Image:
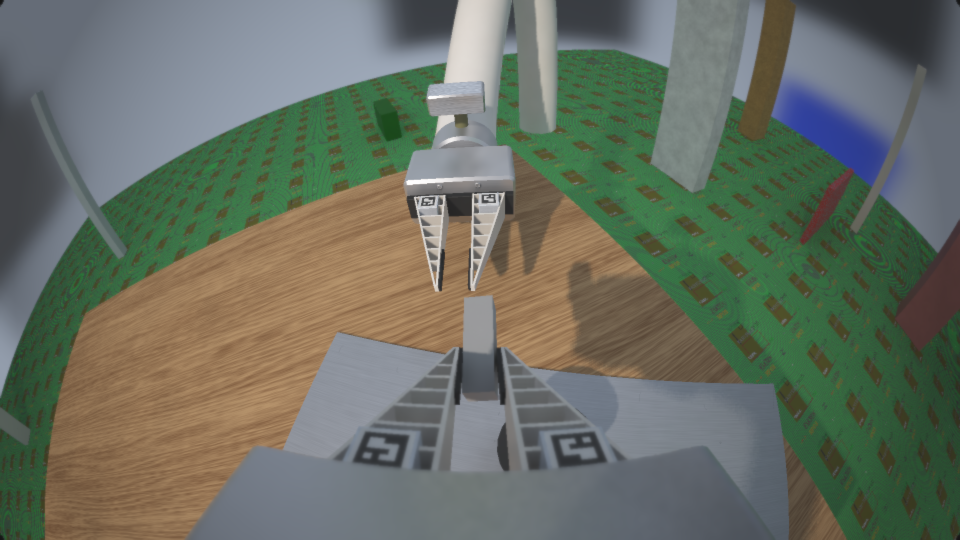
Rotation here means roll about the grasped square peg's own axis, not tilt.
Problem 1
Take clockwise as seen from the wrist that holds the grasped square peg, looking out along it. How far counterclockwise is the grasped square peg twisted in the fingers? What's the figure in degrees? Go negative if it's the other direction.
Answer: 9
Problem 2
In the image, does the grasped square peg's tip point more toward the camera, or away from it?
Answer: Away
